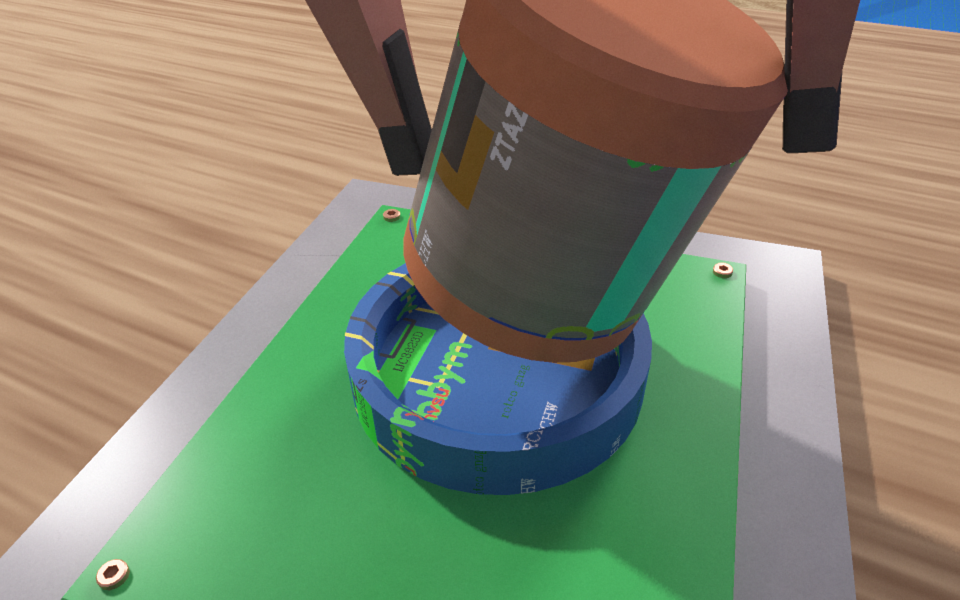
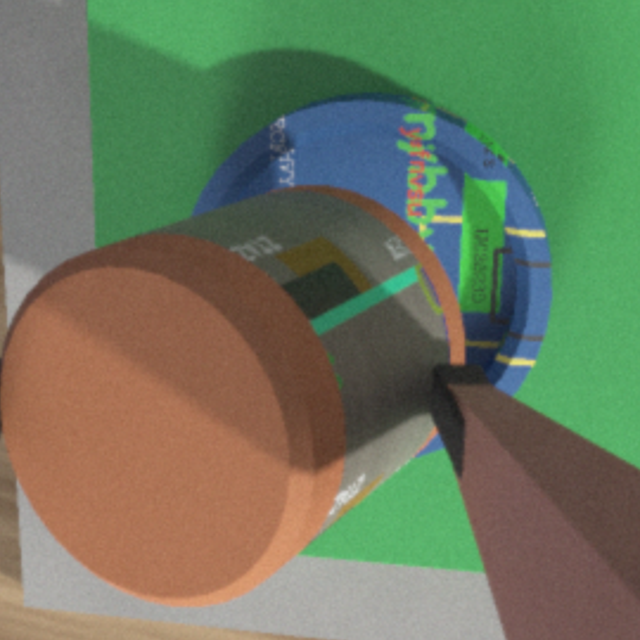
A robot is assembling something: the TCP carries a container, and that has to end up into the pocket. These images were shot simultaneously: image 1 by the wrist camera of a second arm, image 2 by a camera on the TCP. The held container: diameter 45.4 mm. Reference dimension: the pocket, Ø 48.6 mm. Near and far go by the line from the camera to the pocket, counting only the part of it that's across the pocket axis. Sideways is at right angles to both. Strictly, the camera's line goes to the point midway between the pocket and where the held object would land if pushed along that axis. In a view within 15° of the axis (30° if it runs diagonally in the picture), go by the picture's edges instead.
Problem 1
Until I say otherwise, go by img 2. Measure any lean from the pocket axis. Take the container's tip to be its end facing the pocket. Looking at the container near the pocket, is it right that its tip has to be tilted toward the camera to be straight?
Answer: No
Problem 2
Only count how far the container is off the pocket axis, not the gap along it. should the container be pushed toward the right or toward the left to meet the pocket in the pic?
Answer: toward the right
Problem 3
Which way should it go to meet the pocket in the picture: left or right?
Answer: Right
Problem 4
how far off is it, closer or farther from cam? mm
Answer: farther, 4.9 mm
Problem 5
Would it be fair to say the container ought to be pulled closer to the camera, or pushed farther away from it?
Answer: pulled
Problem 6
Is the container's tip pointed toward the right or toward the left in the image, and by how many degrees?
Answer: Toward the right, 16°
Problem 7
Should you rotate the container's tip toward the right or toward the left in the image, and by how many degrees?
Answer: Toward the left, 16°
